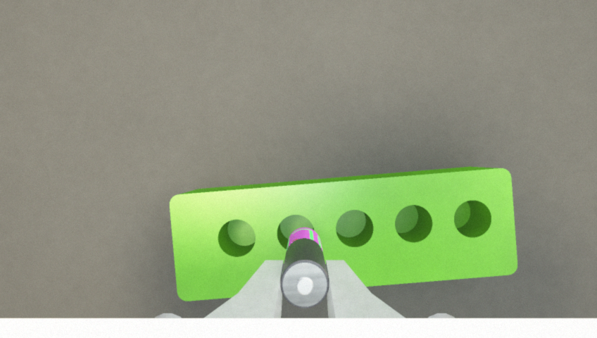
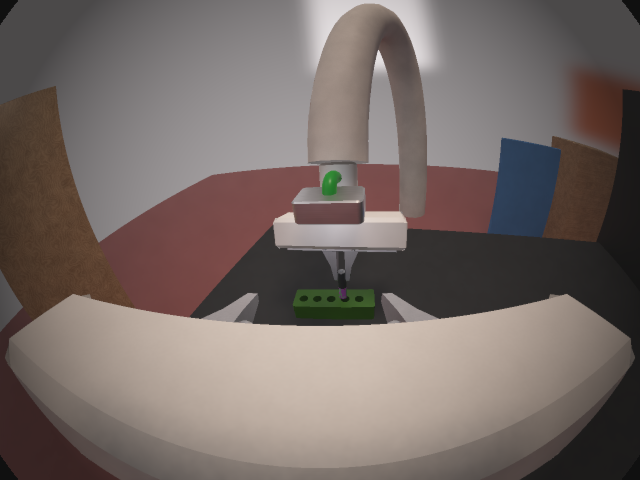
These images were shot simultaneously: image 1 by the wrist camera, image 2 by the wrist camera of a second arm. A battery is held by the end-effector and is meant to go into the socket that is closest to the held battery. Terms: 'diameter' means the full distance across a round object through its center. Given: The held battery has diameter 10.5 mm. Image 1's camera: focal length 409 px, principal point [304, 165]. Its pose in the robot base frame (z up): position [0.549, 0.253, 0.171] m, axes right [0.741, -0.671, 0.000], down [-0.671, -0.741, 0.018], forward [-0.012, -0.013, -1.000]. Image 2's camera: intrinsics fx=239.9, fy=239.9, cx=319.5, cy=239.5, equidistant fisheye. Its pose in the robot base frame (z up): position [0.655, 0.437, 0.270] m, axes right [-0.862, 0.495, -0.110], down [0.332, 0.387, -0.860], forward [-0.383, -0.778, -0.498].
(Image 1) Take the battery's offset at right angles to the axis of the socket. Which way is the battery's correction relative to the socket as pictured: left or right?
Left
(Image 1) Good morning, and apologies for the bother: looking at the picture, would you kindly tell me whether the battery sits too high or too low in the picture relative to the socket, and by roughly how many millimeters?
Too low, by 2.9 mm
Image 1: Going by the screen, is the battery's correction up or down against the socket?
The correction is up on the screen.
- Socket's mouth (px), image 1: [295, 233]
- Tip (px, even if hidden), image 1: [304, 243]
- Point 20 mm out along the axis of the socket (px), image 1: [294, 246]
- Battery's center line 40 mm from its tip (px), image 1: [304, 279]
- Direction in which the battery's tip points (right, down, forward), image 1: [0.00, -0.01, 1.00]
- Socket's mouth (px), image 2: [345, 298]
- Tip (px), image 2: [343, 296]
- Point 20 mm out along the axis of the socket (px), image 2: [344, 288]
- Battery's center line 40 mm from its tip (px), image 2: [341, 273]
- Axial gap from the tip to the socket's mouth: 2.0 mm
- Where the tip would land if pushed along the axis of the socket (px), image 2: [343, 297]
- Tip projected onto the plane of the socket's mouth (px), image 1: [304, 242]
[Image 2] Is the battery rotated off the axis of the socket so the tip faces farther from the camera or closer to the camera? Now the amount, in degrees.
Farther, 1°
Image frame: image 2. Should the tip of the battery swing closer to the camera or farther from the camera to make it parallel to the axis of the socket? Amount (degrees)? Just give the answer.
Closer, 1°
